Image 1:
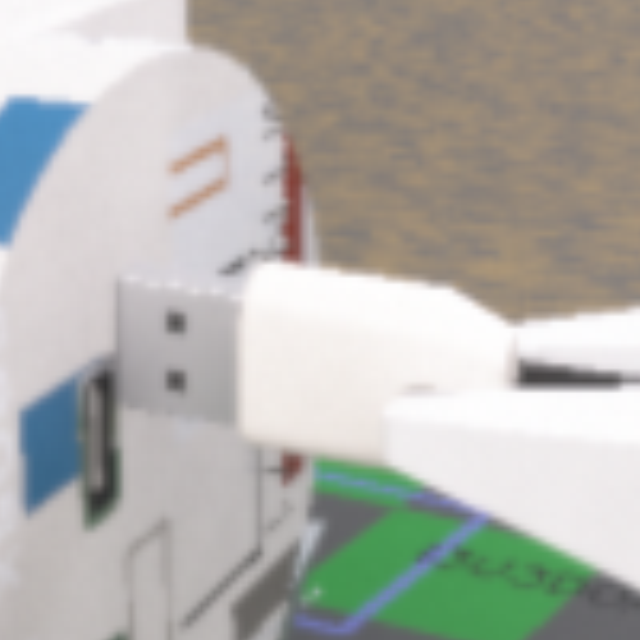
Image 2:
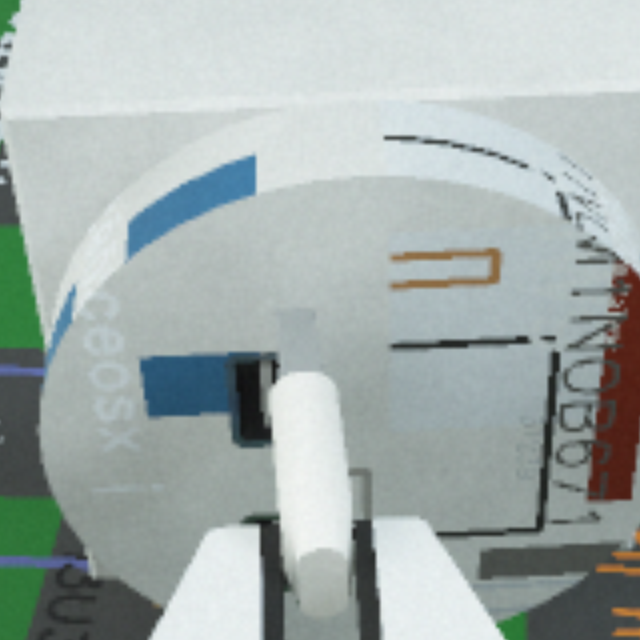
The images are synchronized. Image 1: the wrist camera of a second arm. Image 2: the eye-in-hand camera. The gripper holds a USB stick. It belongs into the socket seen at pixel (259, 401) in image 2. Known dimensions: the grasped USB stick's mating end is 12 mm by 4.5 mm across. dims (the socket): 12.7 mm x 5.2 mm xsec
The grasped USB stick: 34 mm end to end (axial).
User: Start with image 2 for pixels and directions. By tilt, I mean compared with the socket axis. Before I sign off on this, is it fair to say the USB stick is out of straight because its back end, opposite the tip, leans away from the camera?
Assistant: Yes
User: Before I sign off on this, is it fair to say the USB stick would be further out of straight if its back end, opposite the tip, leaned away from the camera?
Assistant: Yes
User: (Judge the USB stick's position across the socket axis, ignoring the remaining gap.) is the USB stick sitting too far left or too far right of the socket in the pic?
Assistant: too far right
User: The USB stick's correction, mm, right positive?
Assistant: -4.4 mm
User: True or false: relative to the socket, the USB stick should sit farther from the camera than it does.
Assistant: True
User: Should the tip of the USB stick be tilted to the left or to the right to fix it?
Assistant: The tip should be tilted to the right.
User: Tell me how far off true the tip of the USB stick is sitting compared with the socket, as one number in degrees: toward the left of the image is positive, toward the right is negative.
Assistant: 3°
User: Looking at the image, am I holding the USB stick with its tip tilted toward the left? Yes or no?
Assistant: Yes
